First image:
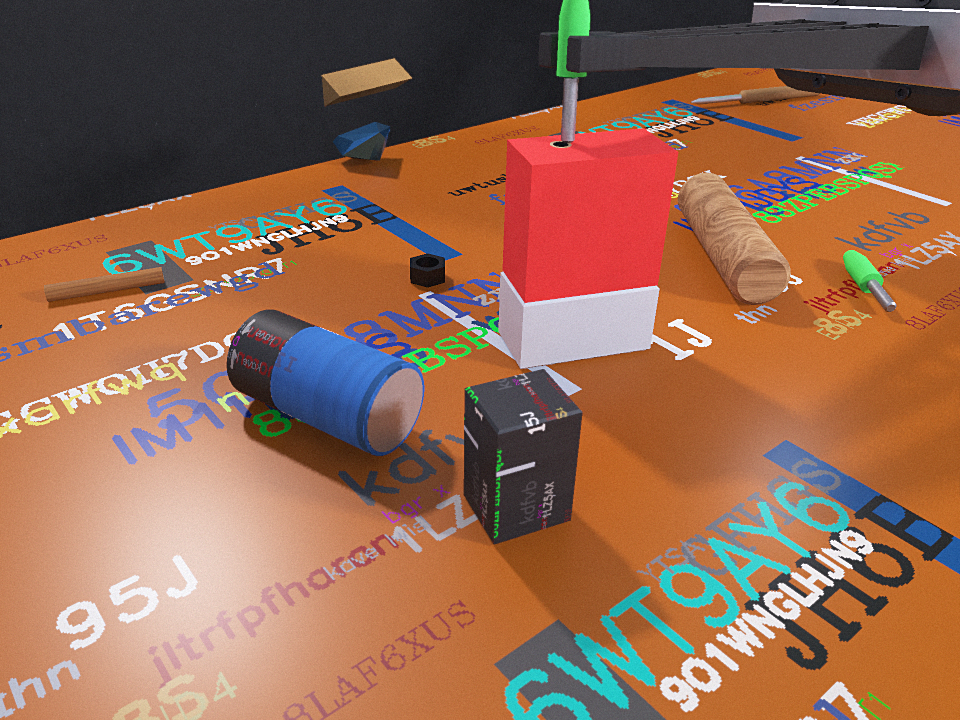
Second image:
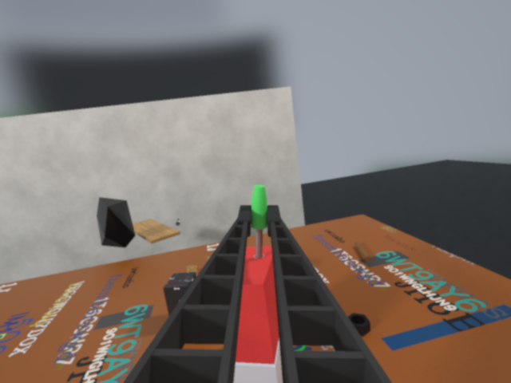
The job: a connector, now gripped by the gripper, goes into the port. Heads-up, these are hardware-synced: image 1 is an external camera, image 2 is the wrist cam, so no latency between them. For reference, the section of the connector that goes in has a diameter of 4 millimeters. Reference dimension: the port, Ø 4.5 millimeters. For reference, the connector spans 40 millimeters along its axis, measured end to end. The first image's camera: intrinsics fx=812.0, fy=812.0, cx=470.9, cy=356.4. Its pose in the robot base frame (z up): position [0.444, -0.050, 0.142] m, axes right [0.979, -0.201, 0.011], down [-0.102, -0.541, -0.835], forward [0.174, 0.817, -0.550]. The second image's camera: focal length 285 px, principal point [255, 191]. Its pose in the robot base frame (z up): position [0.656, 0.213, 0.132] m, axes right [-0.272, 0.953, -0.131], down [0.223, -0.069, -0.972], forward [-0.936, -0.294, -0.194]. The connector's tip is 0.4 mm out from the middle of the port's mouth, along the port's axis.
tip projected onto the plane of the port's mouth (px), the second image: [259, 257]
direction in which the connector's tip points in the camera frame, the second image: [0.00, 0.97, 0.26]
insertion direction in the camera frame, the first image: [-0.01, 0.84, 0.55]
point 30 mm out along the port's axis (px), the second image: [251, 204]
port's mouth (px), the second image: [259, 256]
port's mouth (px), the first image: [560, 144]

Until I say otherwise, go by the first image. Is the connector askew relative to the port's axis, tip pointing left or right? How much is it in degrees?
right, 1°

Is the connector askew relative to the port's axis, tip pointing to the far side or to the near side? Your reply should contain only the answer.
near side

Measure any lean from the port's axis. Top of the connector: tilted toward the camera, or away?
Away
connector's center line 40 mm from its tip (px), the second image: [259, 186]
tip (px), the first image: [567, 142]

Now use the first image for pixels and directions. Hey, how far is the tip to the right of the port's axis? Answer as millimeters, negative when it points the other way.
1.9

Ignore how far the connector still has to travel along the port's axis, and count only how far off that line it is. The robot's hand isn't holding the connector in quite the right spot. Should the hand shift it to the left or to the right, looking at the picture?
It should shift it to the left.
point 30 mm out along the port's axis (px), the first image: [568, 33]
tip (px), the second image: [258, 257]
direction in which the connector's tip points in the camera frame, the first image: [-0.01, 0.91, 0.42]
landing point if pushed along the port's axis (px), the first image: [567, 143]
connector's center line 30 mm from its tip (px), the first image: [574, 28]
